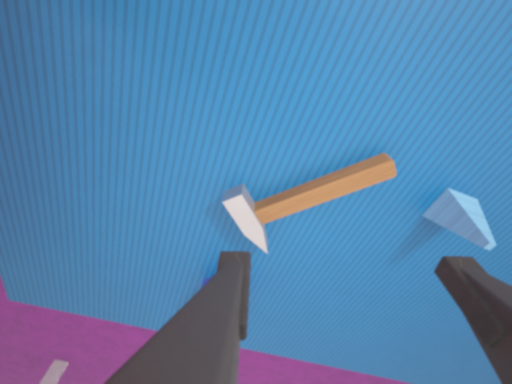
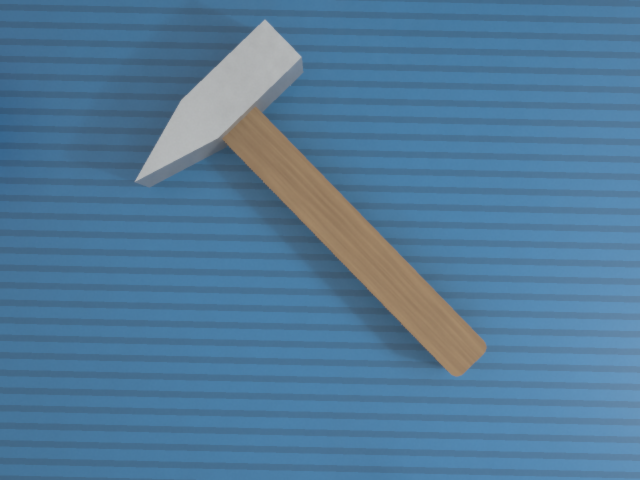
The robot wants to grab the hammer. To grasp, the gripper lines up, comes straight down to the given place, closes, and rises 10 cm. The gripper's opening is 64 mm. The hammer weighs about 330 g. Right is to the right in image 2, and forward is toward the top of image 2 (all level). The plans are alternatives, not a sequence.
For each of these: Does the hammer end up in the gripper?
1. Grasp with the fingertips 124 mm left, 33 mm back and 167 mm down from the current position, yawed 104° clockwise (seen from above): No
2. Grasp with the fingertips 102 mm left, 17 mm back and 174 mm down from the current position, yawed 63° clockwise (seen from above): Yes
